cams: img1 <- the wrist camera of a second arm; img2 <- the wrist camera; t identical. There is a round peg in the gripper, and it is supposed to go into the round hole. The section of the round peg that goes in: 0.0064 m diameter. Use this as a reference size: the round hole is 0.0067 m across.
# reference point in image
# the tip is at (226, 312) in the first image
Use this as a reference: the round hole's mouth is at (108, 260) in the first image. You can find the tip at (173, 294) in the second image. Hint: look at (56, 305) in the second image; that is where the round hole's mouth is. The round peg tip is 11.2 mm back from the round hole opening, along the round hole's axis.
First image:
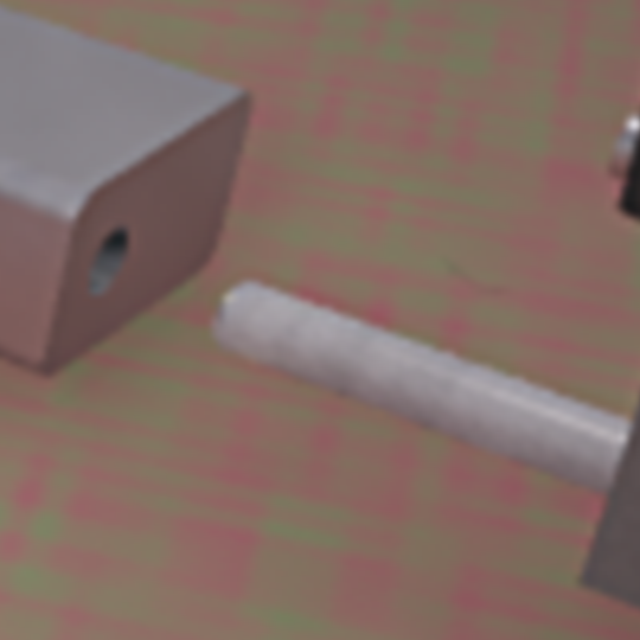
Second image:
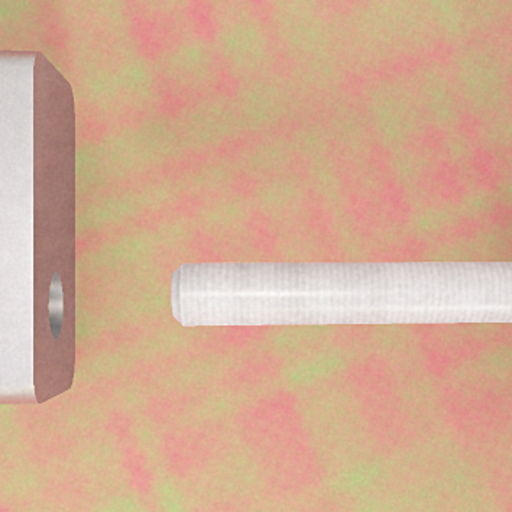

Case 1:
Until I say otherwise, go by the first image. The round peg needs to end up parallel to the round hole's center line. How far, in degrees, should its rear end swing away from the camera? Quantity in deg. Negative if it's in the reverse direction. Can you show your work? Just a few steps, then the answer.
If it were straight, the round peg would be seen about 71° from end-on
It's seen about 71° from end-on
Its rear end leans 71 - 71 = 0°
Answer: 0
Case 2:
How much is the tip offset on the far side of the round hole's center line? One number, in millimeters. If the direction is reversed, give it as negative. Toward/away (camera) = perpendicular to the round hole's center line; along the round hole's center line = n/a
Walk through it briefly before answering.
The first image: tip at (226, 312), round hole at (108, 260)
The second image: tip at (173, 294), round hole at (56, 305)
Let g be the gap along the axis, d the offset away from the first image's camera, and s the offset downward in the first image
s ≈ 0.5 mm
In the first image it looks 11.0 mm out along the axis: 0.93 g + 0.36 d = 11.0
In the second image it looks -1.1 mm across the axis (down is positive): -0.87 d + 0.49 s = -1.1
Solving: g = 11.2 mm, d = 1.5 mm
Answer: 1.5
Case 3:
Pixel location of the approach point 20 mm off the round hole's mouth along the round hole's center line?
(317, 341)
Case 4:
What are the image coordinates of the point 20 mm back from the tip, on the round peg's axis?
(446, 395)
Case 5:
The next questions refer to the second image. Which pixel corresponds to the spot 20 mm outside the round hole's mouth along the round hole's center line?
(261, 305)
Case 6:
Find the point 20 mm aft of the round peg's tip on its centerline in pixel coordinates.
(370, 293)
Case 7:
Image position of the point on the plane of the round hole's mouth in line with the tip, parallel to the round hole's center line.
(58, 294)
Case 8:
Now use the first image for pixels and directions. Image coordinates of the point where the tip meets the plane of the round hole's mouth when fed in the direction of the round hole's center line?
(112, 267)
